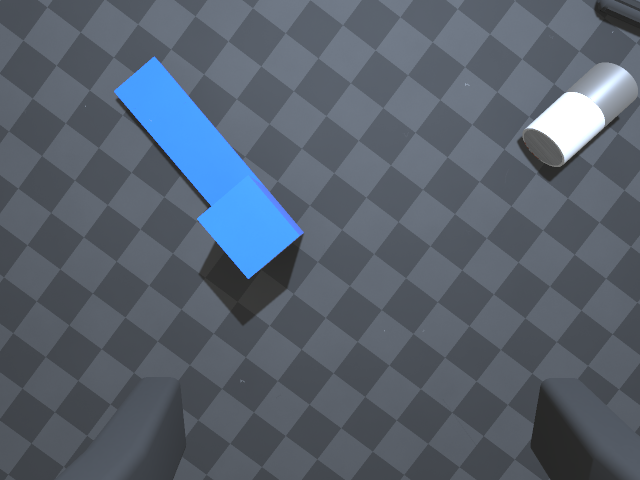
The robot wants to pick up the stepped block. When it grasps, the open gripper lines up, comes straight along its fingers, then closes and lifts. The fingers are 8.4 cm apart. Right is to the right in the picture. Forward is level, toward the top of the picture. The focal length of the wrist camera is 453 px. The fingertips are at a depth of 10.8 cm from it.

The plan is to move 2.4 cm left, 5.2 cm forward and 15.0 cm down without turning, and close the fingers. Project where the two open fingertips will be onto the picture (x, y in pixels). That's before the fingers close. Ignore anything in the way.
(218, 213) and (367, 213)

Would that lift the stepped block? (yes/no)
no

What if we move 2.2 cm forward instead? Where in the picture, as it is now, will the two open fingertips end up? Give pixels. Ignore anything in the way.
(182, 324) and (536, 325)

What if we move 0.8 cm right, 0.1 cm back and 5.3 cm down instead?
(251, 353) and (487, 354)

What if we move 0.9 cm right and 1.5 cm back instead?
(220, 477) and (570, 477)

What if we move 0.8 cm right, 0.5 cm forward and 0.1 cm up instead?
(213, 395) and (570, 396)

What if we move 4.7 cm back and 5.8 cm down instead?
(231, 475) and (458, 475)

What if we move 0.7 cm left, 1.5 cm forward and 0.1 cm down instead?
(153, 350) and (502, 351)
